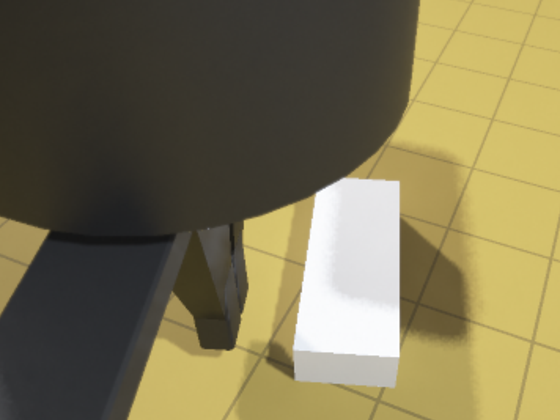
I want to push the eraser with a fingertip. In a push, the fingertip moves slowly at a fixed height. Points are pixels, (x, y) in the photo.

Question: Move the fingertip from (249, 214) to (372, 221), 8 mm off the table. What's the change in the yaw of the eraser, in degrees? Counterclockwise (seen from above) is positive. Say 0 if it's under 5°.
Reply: -31

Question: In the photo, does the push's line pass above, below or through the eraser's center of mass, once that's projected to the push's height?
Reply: Above it

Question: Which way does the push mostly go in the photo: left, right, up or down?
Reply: right
